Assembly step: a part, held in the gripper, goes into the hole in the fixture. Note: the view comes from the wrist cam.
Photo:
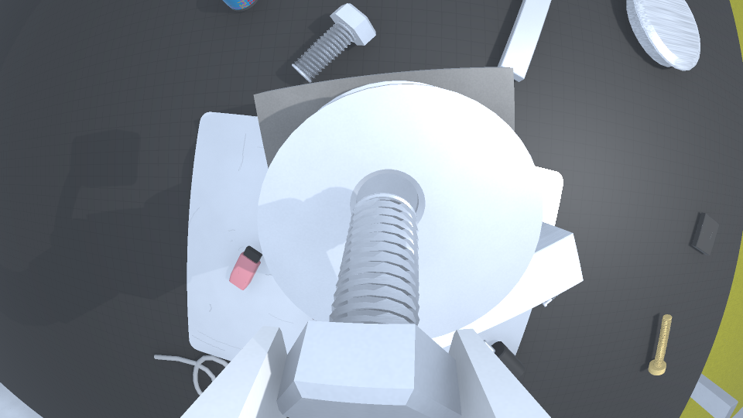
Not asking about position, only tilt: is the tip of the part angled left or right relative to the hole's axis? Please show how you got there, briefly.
Tip at (384, 218)
50 mm back along its center line: (367, 381)
If it were straight, that would be at (395, 347)
The difference has a component of 33.4 px left
At about 5.51 px/mm, that's 33.4 / 5.51 = 6.1 mm
Its tail end leans asin(6.1 / 50) = 7° that way, so its tip points right
Answer: right
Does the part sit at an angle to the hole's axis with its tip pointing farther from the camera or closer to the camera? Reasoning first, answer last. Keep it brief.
If it were straight, the part would be seen about 26° from end-on
It's seen about 40° from end-on
Its tail end leans 40 - 26 = 14° farther from the camera, so its tip points closer to the camera
Answer: closer
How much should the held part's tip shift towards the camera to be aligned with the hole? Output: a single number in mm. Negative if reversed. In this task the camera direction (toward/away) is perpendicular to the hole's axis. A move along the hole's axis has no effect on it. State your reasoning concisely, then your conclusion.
Tip at (384, 218), hole at (387, 205)
Gap along the axis ≈ 13.9 mm
Pushed straight in, it lands at (382, 200)
Its miss has a component of 5.9 px closer to the camera
Scale that way ≈ 2.73 px/mm
Offset = 5.9 / 2.73 = 2.2 mm
Answer: -2.2
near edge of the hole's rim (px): (384, 175)
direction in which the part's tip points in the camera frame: [0.09, -0.62, 0.78]
